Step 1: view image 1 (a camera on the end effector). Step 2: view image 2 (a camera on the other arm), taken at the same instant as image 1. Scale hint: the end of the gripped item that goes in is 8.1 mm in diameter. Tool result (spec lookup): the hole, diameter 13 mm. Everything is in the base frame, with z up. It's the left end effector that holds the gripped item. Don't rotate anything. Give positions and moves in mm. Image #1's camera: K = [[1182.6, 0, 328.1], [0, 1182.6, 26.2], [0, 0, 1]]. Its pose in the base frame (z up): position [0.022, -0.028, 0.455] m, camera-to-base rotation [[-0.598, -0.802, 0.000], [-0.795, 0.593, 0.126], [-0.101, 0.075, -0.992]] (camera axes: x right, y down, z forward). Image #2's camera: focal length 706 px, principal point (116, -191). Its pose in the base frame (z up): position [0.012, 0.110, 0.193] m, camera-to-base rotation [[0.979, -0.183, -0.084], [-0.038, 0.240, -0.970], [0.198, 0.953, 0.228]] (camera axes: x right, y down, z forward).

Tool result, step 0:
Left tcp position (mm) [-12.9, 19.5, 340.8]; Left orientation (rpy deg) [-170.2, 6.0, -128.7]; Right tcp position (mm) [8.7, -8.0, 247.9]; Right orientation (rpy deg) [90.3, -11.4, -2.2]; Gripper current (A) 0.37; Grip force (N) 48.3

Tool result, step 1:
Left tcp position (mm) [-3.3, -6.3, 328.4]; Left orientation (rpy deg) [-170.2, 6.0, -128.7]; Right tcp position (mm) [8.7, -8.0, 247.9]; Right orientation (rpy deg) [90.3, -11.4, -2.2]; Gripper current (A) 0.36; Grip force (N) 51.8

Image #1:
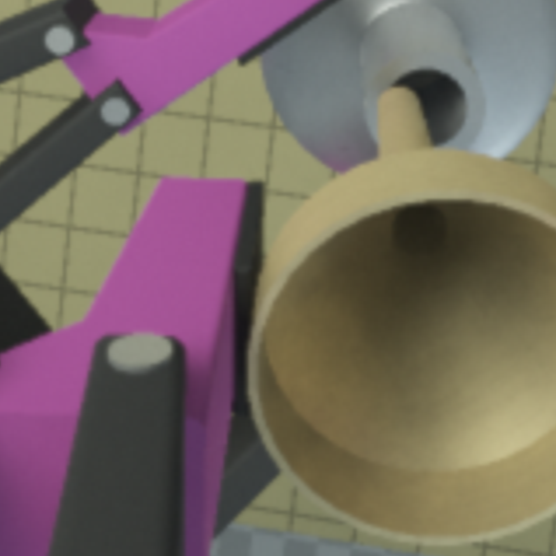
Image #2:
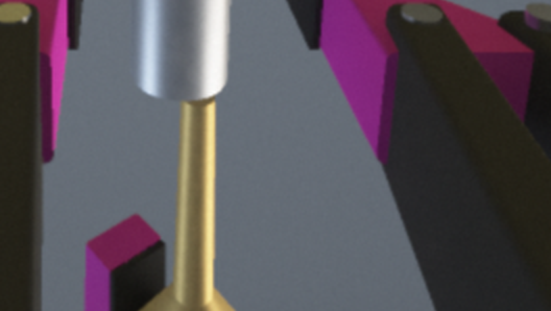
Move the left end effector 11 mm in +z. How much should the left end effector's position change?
[0.0, 0.0, 11.0]
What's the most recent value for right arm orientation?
[90.3, -11.4, -2.2]
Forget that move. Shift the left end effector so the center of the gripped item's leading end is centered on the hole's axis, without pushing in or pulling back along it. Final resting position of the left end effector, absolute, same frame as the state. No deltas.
[-6.9, -9.0, 327.8]
